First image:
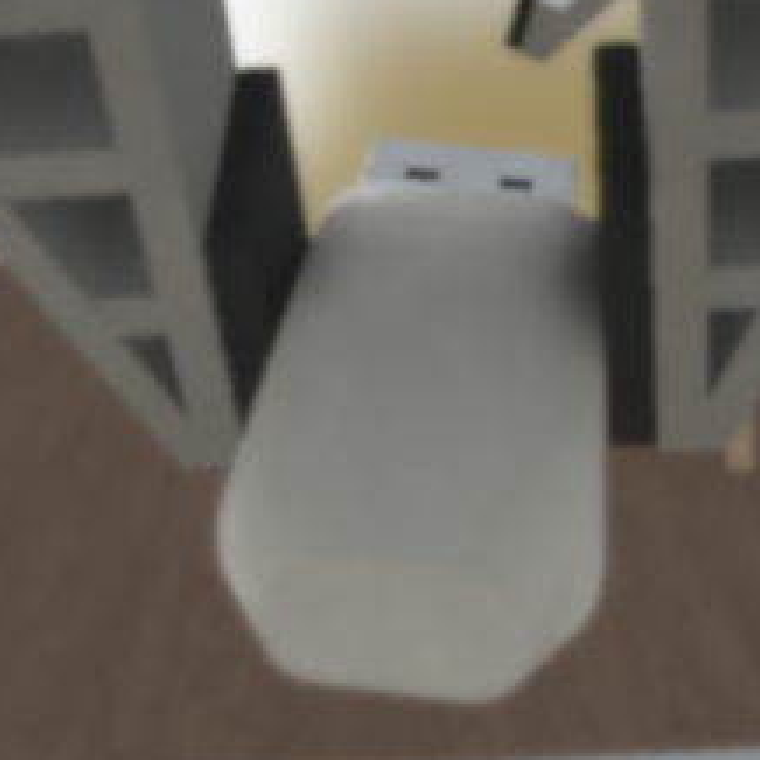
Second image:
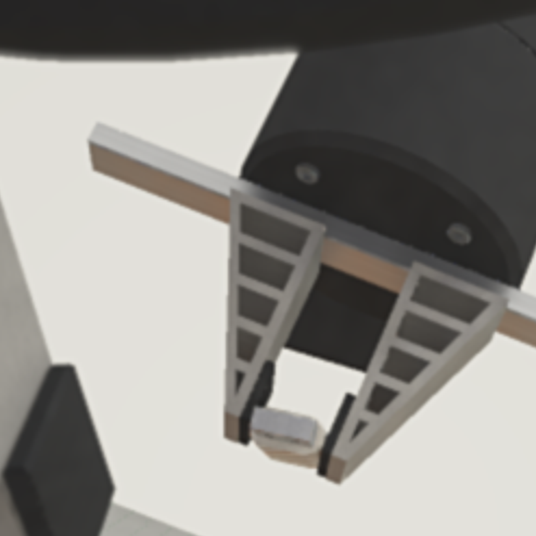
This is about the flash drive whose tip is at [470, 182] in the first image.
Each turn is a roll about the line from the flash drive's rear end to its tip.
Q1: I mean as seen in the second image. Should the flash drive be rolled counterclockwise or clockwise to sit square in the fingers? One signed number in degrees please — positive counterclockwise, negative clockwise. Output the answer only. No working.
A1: -10

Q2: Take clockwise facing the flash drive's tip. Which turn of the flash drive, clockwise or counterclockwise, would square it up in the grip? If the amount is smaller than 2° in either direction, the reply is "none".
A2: Clockwise

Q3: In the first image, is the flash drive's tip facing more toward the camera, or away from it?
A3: Away
